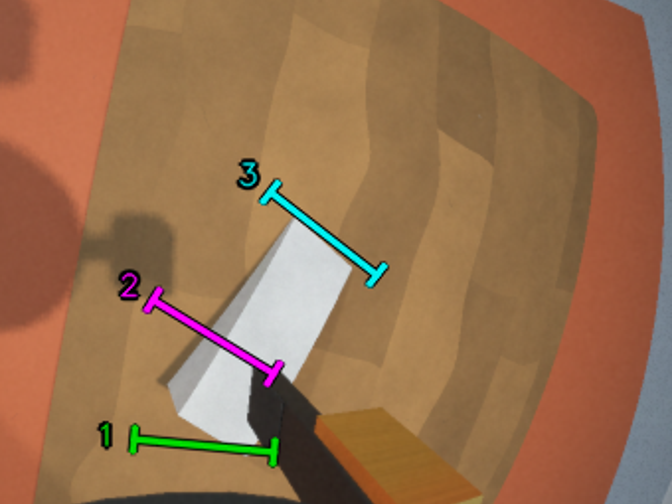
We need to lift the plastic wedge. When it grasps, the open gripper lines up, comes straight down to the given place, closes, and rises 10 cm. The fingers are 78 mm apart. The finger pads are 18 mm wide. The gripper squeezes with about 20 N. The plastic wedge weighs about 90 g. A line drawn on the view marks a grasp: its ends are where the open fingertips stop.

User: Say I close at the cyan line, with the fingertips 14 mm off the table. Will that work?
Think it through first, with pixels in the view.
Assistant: Open fingertips: (270, 192) and (376, 275)
Way in: clear.
Between the pads: nothing. They close 8 mm short of it.
Answer: No.
